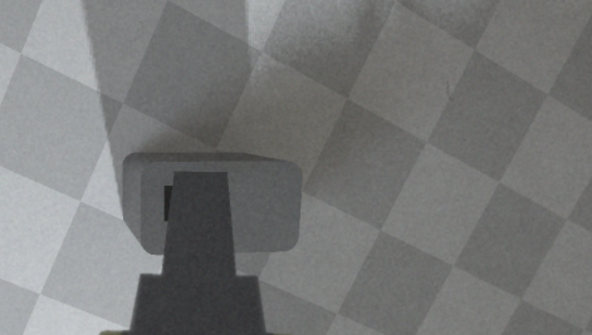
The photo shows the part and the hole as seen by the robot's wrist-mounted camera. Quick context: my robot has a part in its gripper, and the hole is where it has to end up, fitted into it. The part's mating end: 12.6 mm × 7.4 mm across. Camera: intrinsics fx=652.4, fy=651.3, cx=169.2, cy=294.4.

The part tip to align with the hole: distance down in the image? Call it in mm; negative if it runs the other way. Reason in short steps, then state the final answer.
Tip at (200, 185), hole at (191, 203)
Gap along the axis ≈ 8.7 mm
Pushed straight in, it lands at (192, 181)
Its miss has a component of 21.4 px up in the image
Scale that way ≈ 3.92 px/mm
Offset = 21.4 / 3.92 = 5.5 mm
Final answer: +5.5
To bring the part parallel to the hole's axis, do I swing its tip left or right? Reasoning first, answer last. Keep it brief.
Tip at (200, 185)
50 mm back along its center line: (198, 283)
If it were straight, that would be at (266, 215)
The difference has a component of 61.9 px left
At about 5.61 px/mm, that's 61.9 / 5.61 = 11.0 mm
Its rear end leans asin(11.0 / 50) = 13° that way, so its tip points right
Final answer: left
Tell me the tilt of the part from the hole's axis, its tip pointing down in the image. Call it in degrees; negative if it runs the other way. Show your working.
Tip at (200, 185)
50 mm back along its center line: (198, 283)
If it were straight, that would be at (266, 215)
The difference has a component of 68.4 px down in the image
At about 5.69 px/mm, that's 68.4 / 5.69 = 12.0 mm
Its rear end leans asin(12.0 / 50) = 14° that way, so its tip points up in the image
Final answer: -14
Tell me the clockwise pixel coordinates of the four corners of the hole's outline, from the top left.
(164, 185), (219, 185), (218, 220), (163, 221)
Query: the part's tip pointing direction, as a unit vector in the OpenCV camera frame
[0.05, -0.49, 0.87]
